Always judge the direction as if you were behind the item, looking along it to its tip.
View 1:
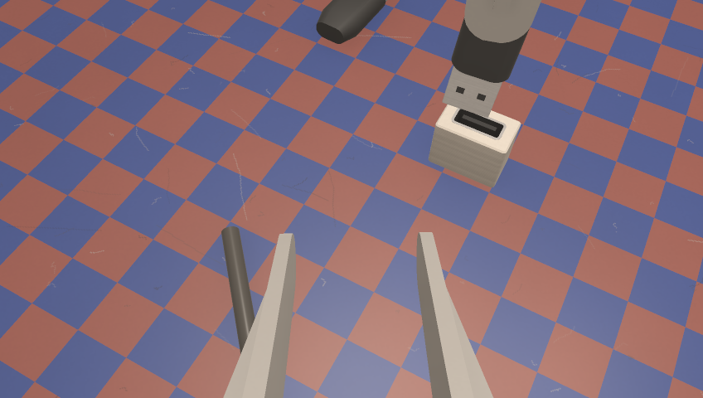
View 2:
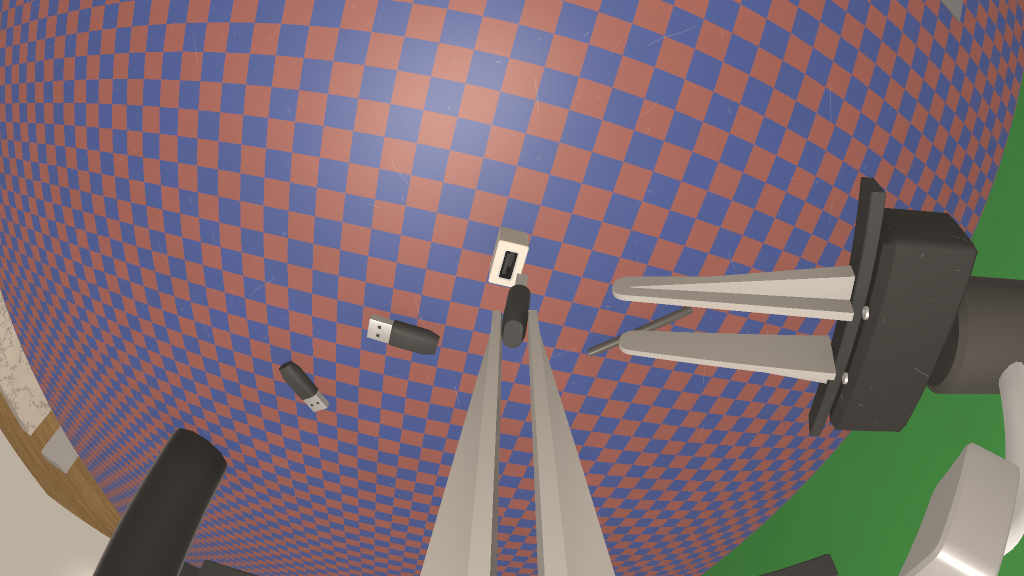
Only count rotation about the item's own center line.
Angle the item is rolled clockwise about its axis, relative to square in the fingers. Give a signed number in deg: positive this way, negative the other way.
8
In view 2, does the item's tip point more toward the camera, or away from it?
Away
